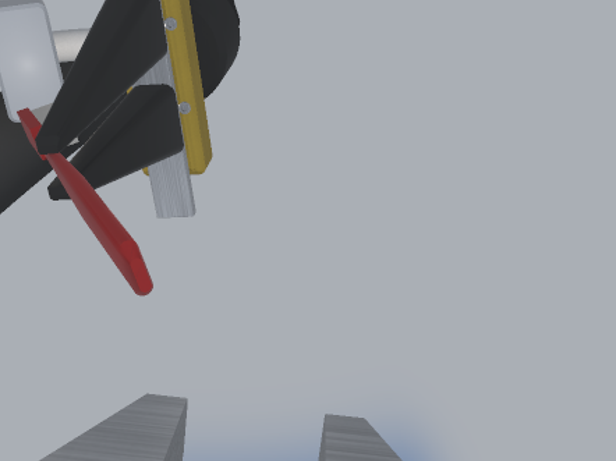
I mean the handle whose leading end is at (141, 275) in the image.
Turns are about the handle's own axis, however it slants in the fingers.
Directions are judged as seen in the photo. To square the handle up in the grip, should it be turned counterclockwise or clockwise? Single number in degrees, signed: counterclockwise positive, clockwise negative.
-9
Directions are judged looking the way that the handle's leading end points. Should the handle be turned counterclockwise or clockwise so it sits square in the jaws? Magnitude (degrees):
counterclockwise, 9 degrees
